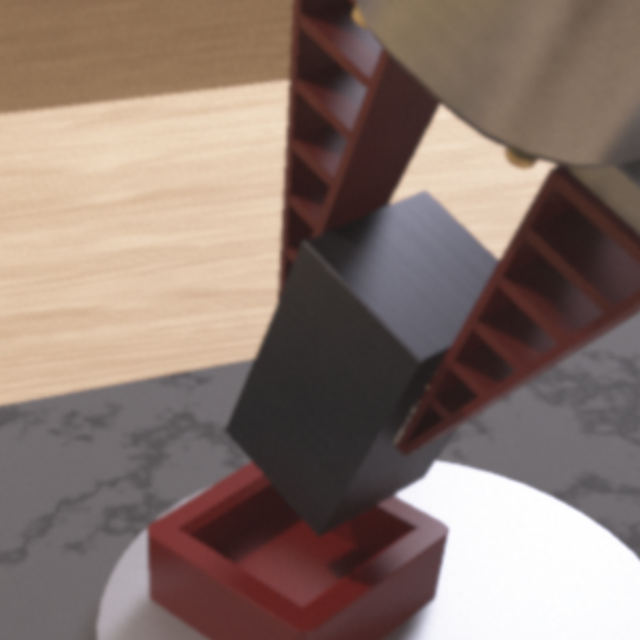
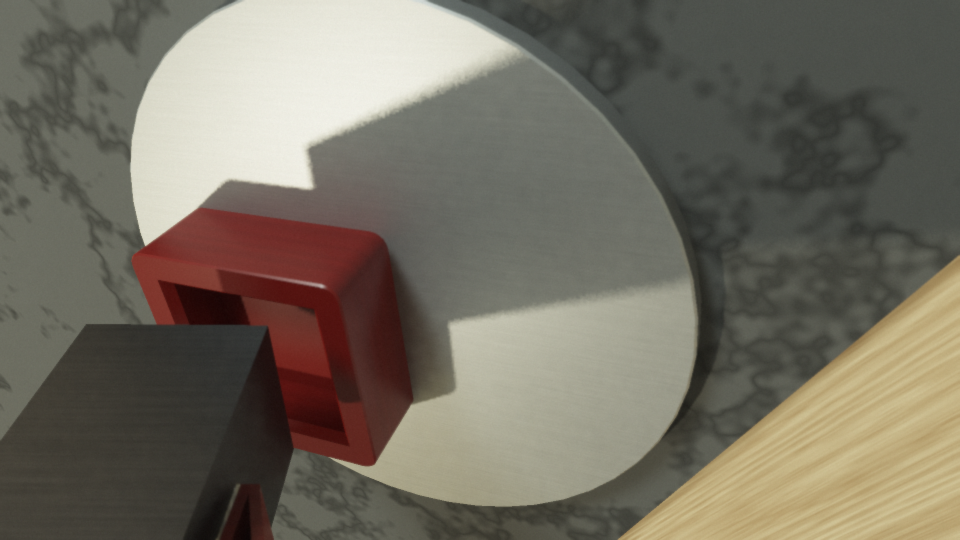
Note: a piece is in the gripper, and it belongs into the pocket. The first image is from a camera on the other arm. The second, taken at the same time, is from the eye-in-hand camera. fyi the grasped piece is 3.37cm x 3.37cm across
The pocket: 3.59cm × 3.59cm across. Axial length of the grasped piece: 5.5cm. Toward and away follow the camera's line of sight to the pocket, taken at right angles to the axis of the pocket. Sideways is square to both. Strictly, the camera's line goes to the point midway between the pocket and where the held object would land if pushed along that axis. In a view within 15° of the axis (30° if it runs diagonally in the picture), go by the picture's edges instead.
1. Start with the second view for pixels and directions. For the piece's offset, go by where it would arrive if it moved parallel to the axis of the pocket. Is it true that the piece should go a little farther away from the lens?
Yes
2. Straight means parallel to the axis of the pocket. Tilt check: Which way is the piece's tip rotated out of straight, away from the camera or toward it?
The tip is rotated 14° away from the camera.
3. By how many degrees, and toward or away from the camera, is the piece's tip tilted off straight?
14 degrees, away from the camera.
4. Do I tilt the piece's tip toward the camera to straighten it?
Yes.
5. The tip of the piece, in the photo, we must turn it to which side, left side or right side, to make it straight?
right
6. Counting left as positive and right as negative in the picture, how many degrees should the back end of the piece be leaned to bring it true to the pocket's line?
15°
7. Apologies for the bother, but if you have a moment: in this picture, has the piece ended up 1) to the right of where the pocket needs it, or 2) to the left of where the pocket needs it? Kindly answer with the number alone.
2
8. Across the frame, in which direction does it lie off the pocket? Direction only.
left
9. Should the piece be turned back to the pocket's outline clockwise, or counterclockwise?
counterclockwise
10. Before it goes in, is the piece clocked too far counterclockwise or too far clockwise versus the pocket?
clockwise
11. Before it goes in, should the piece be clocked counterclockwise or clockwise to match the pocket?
counterclockwise
